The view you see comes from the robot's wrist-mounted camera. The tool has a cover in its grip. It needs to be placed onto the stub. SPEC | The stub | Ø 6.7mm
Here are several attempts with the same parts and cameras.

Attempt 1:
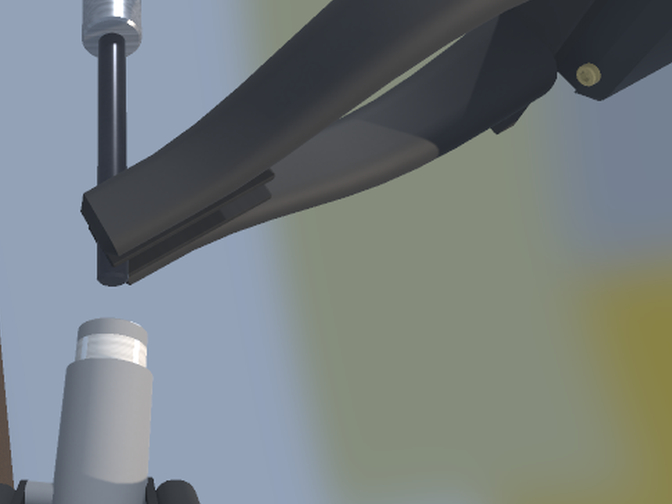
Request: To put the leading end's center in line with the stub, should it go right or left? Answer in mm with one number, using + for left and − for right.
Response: 0.0
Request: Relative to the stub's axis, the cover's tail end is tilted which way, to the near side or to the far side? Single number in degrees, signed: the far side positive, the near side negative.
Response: -5
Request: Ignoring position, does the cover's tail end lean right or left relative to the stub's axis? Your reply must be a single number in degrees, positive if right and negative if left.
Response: -5
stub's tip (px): [112, 281]

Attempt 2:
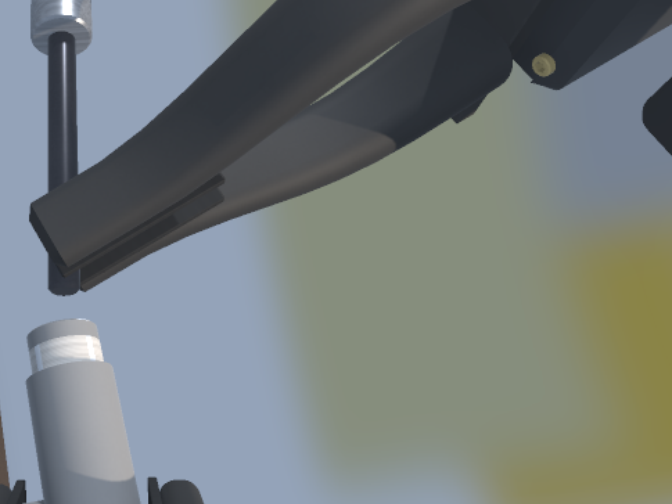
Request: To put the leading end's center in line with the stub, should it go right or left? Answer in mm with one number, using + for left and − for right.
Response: -0.6
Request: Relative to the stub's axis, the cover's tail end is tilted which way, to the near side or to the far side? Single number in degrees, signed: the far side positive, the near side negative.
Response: -3
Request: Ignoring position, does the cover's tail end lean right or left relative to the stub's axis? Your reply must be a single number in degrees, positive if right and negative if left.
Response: 9
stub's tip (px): [64, 291]

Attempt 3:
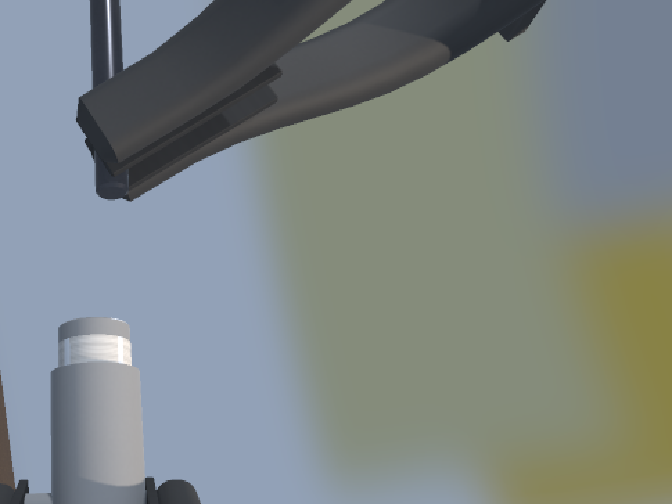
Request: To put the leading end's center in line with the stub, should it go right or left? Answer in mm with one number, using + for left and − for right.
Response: -4.5
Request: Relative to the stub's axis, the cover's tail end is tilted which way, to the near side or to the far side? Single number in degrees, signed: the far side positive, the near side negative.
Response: 0
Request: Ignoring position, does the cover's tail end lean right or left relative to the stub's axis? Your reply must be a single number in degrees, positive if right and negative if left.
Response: 0
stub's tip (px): [112, 193]

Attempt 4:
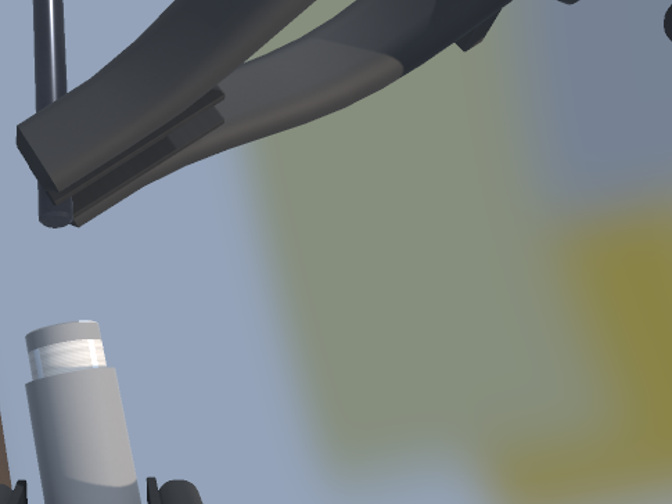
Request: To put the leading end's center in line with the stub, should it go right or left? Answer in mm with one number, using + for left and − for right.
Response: 0.3
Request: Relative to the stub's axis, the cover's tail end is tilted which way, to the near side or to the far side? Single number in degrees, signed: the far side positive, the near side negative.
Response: 7
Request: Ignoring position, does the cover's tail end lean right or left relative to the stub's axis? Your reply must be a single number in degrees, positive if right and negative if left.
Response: 8
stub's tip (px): [55, 222]

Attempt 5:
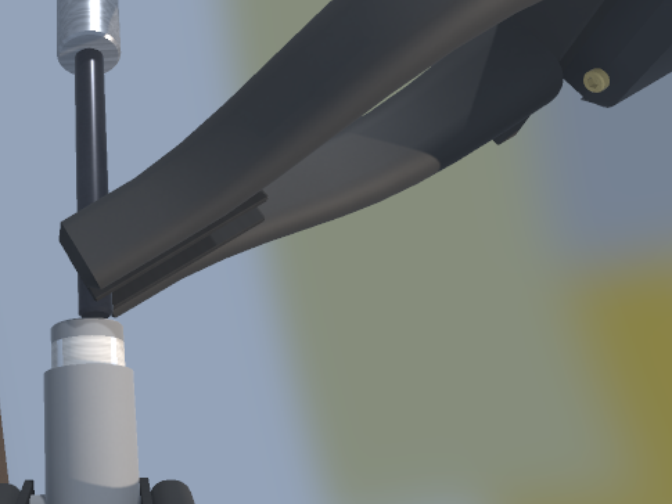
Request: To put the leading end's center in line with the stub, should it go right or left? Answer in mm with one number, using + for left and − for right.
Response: -1.7
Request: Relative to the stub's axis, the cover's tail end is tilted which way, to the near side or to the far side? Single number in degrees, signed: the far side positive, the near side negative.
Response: 5
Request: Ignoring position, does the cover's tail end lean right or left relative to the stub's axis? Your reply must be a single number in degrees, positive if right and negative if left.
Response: 1
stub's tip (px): [95, 316]

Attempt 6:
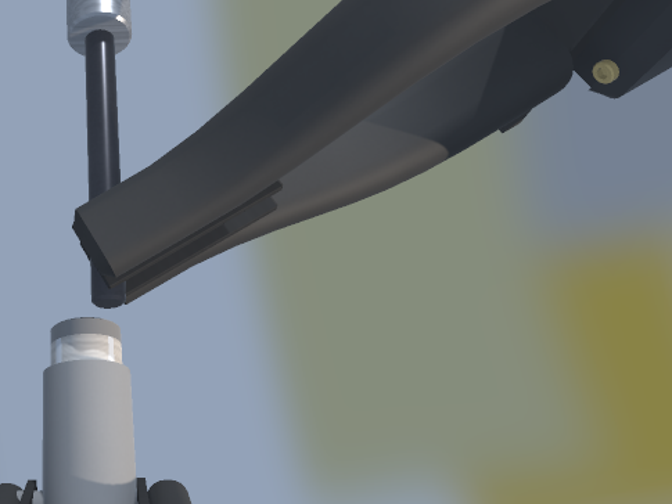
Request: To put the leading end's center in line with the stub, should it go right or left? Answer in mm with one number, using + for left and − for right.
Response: -4.7
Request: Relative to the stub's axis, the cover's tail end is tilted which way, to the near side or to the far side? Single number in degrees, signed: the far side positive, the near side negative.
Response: -3
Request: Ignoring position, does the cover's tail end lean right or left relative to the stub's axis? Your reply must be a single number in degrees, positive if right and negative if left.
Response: 0
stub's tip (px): [108, 303]

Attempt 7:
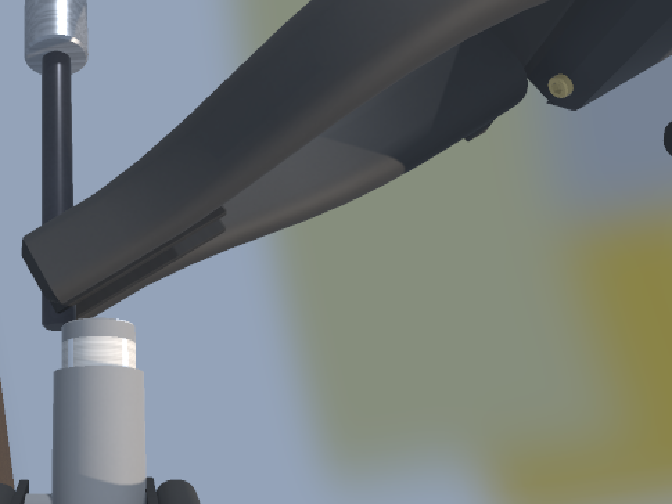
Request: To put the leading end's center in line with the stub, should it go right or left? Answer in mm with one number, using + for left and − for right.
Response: 7.7
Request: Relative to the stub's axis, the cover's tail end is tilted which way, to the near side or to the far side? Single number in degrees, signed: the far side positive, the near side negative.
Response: 3
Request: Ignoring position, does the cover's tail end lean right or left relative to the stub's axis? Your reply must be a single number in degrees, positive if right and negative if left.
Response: -1
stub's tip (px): [58, 327]
